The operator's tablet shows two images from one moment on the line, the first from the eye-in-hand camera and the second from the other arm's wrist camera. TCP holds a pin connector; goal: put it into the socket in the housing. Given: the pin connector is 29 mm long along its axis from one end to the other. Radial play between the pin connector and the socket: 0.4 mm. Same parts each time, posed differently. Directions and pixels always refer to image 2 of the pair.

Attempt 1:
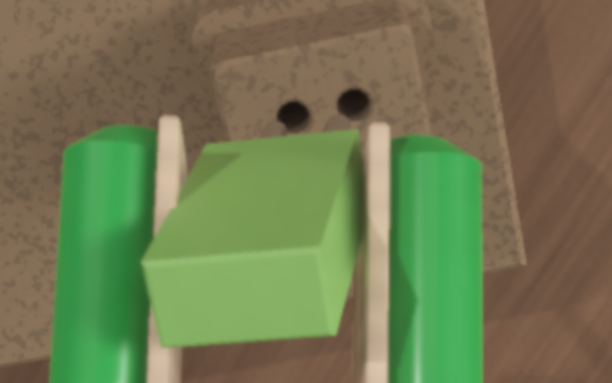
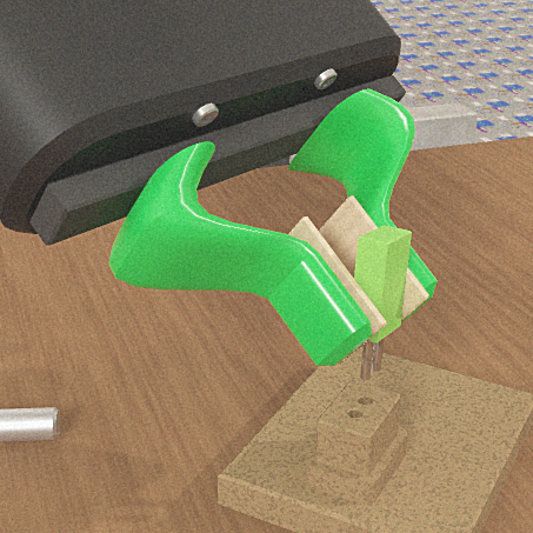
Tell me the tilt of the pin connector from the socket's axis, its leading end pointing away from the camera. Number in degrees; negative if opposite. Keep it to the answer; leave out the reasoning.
-9

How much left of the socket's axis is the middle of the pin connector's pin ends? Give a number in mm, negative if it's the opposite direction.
-2
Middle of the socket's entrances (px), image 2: (360, 406)

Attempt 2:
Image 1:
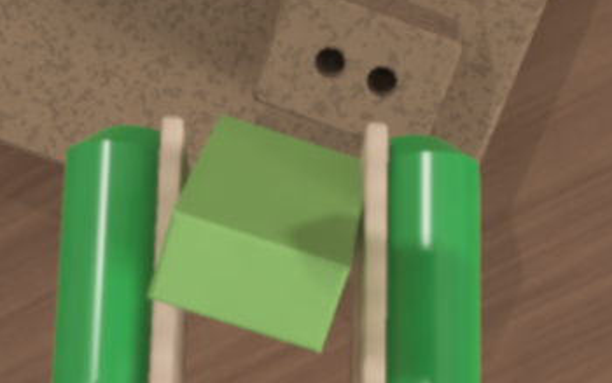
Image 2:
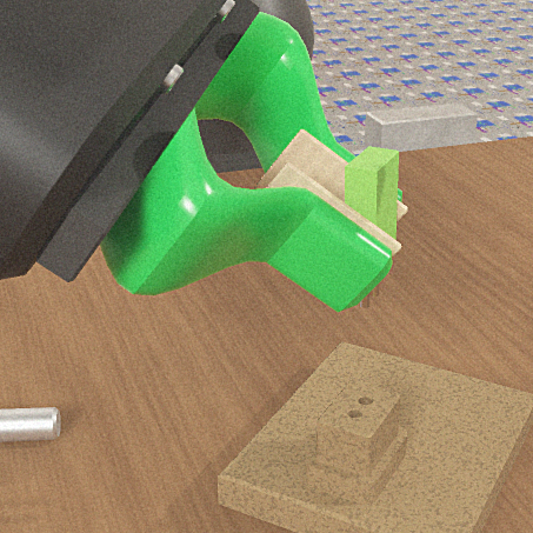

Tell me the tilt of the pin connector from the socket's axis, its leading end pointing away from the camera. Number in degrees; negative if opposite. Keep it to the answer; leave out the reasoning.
0

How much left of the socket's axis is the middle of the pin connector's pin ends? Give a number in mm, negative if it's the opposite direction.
-1
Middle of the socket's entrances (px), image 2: (360, 406)

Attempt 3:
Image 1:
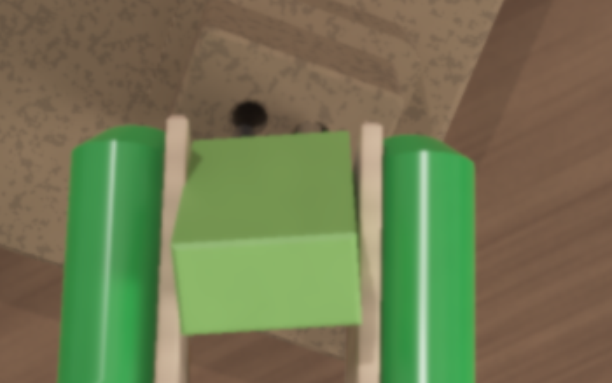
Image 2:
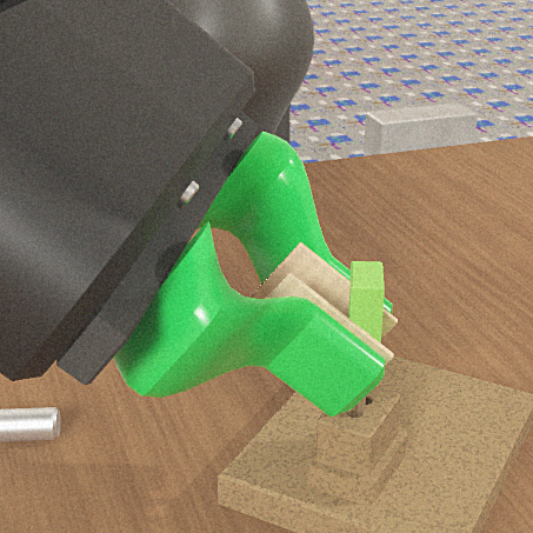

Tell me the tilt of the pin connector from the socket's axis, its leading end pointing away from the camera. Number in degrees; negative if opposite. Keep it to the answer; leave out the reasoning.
-1

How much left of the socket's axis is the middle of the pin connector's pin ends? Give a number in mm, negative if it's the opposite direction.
0
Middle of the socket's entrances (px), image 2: (360, 406)

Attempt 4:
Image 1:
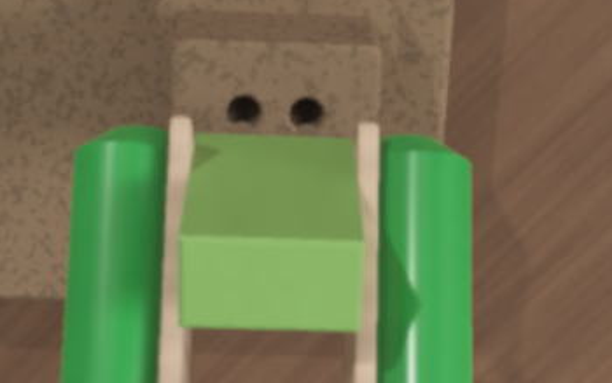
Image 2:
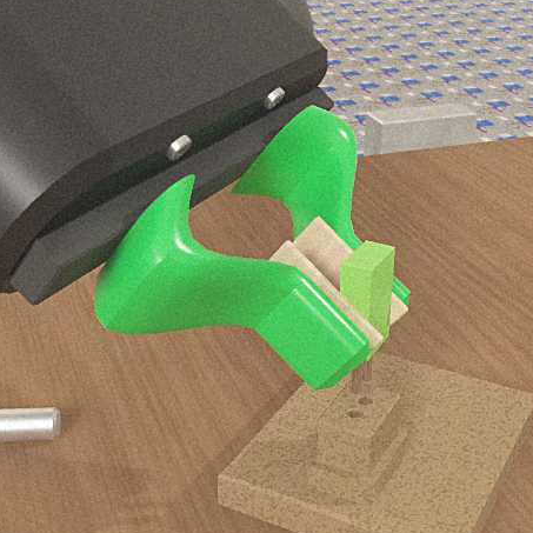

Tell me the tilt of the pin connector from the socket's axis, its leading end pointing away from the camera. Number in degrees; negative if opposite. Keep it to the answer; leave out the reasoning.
0

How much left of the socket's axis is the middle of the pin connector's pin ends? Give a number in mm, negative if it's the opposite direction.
0
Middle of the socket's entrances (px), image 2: (360, 406)

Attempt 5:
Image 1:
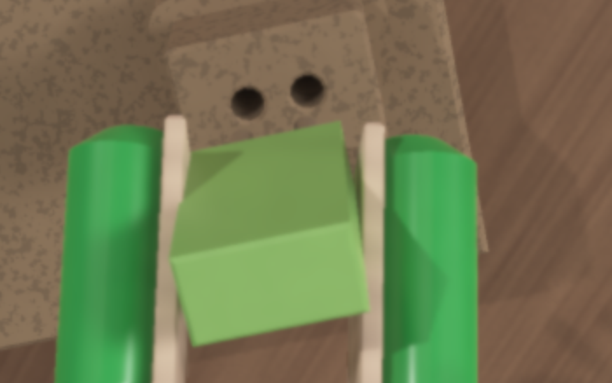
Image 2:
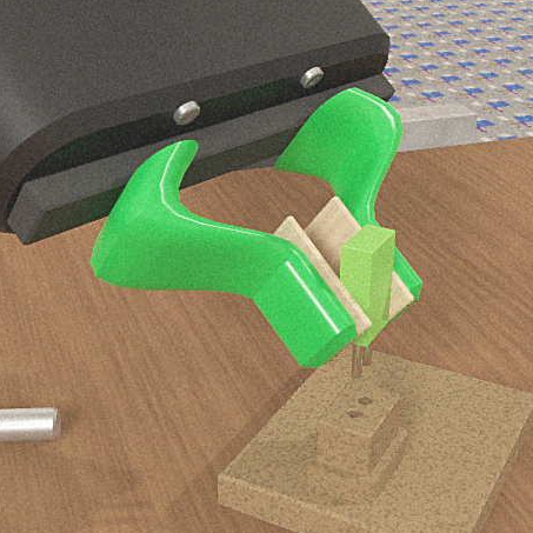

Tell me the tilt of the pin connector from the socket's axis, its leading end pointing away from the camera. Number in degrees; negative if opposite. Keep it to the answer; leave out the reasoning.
0

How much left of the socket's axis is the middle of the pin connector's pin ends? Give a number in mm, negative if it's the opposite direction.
0
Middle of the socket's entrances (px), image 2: (360, 406)

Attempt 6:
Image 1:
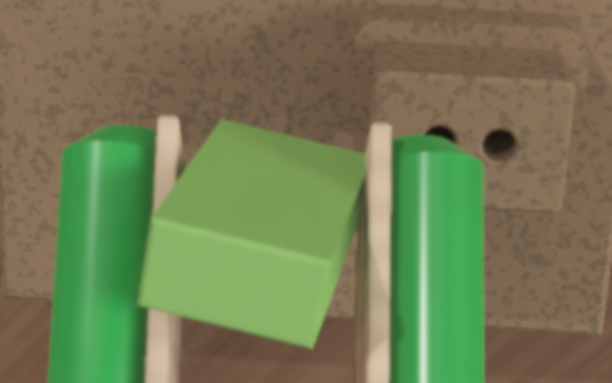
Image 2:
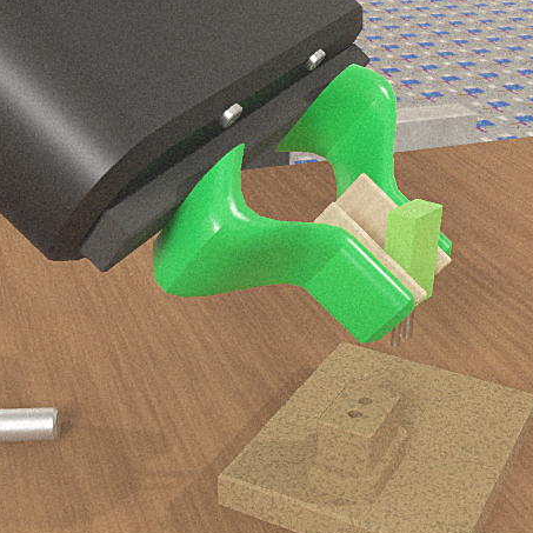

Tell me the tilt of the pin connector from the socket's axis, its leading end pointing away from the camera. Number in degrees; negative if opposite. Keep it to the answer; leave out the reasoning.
-5

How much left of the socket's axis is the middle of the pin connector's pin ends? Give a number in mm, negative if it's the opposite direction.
-7
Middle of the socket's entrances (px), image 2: (360, 406)
